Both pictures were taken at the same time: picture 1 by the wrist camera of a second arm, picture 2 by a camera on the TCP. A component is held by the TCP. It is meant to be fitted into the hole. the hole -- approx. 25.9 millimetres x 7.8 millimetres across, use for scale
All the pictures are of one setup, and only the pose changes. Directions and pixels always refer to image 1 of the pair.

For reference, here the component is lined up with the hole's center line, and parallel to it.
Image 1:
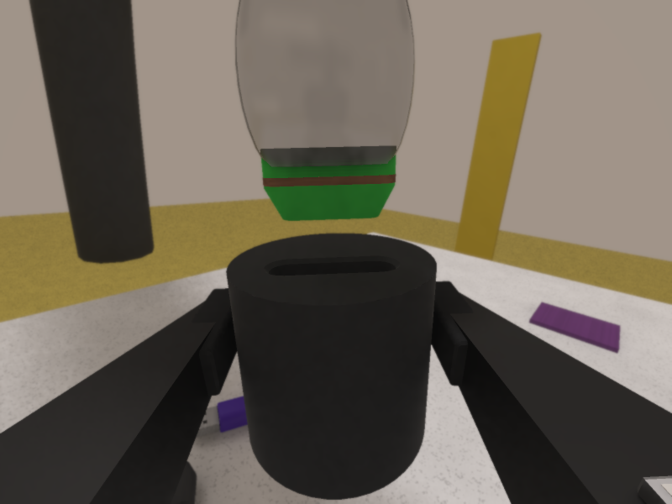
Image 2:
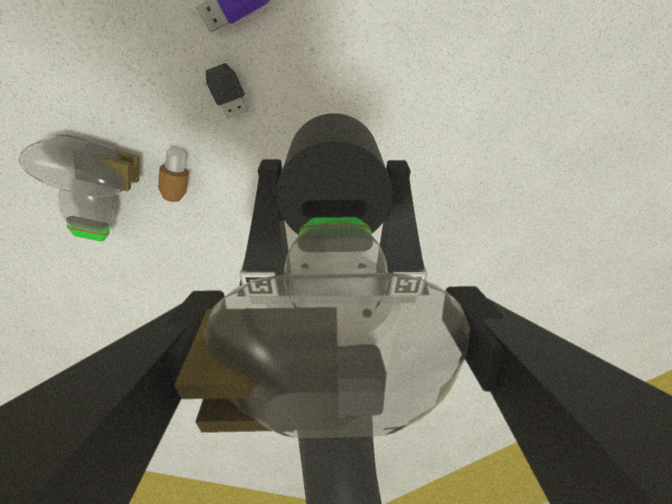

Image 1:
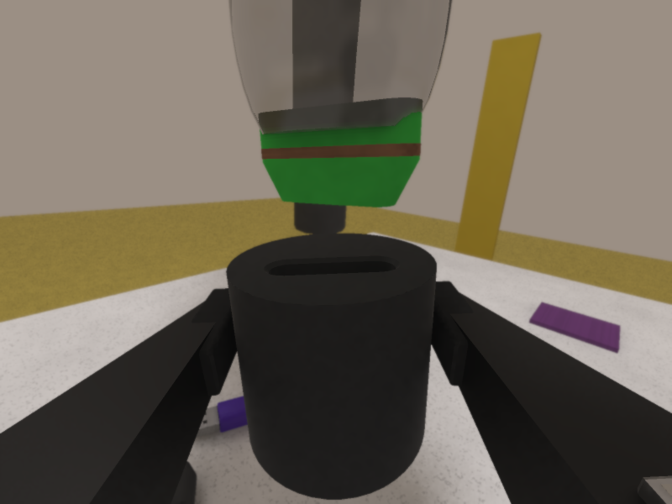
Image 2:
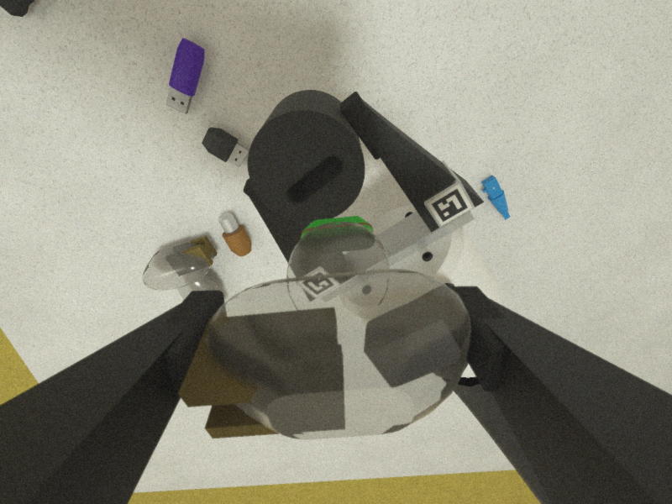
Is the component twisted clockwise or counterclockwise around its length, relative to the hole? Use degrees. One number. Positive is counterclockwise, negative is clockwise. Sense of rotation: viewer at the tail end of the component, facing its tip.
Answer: -32
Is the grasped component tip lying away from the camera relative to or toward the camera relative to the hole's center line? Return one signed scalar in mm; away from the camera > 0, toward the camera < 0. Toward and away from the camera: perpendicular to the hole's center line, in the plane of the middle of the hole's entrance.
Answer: -12.8
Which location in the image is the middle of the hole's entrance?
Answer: [332, 265]

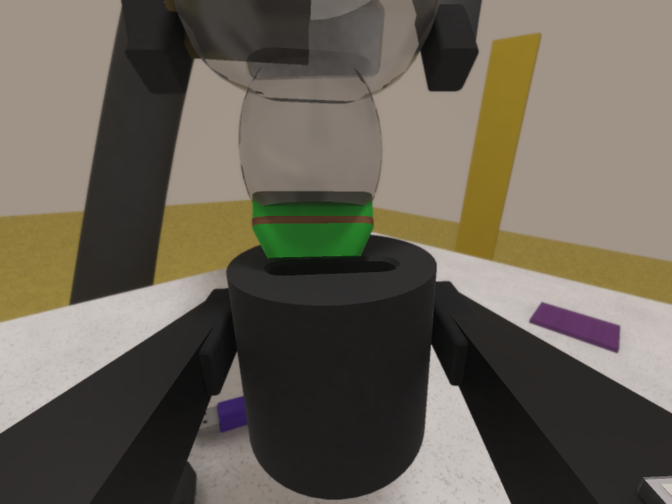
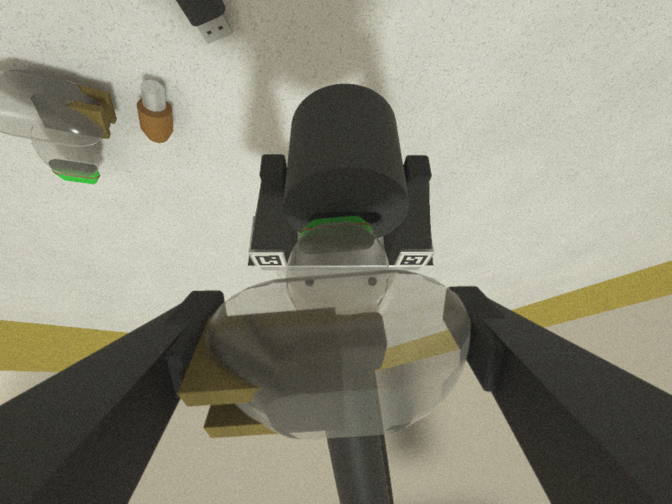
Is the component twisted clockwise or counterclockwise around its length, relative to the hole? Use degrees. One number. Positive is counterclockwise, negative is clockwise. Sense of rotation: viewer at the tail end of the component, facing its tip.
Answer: 5
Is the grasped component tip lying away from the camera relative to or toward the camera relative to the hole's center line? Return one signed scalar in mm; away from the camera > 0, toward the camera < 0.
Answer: 0.3
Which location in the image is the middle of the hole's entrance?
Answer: [332, 265]

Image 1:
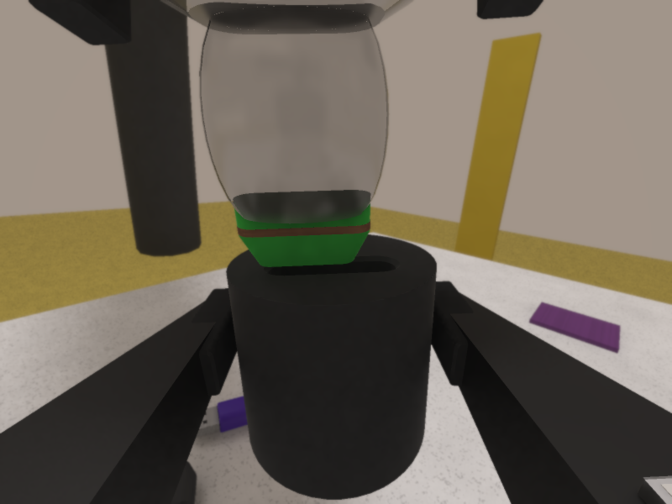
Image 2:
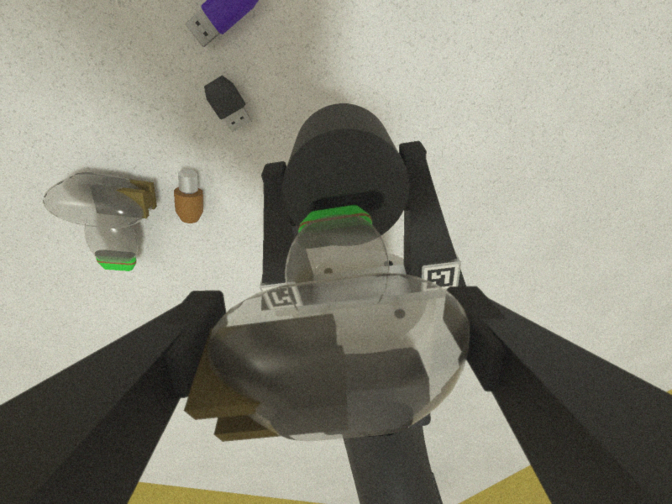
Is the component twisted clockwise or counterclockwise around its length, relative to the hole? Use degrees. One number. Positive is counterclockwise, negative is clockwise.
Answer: 0
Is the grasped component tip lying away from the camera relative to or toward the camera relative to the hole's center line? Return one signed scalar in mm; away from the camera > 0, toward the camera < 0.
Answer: -1.3
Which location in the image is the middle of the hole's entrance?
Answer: [332, 265]

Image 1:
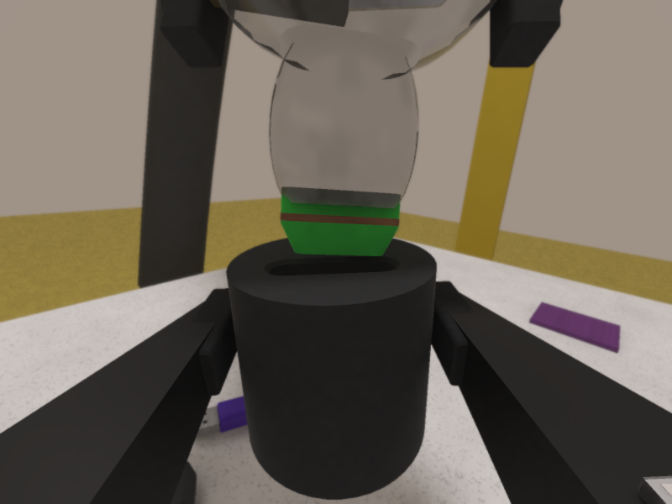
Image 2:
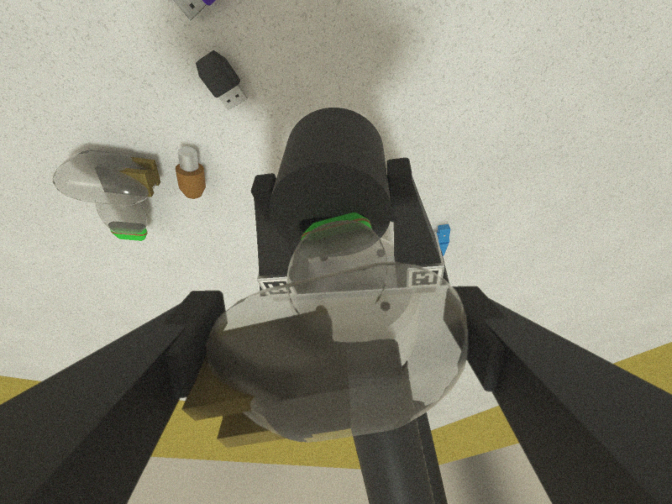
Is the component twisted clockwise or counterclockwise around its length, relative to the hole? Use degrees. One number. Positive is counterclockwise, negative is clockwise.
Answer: 7
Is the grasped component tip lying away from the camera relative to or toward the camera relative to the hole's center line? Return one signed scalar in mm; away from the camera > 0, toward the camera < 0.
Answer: 2.4
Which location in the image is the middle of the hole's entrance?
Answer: [332, 265]

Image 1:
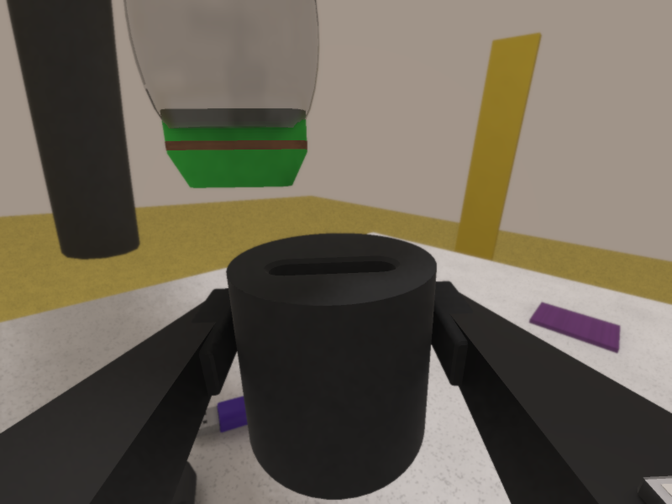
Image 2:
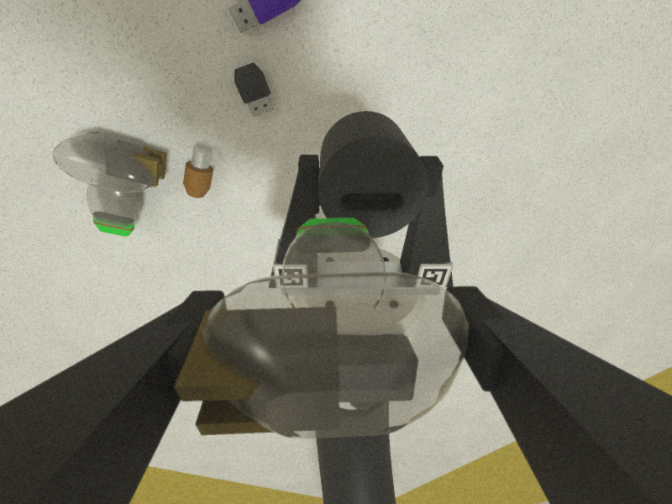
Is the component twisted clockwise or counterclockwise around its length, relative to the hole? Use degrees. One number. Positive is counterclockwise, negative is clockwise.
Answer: 0
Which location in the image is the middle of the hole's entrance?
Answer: [332, 265]
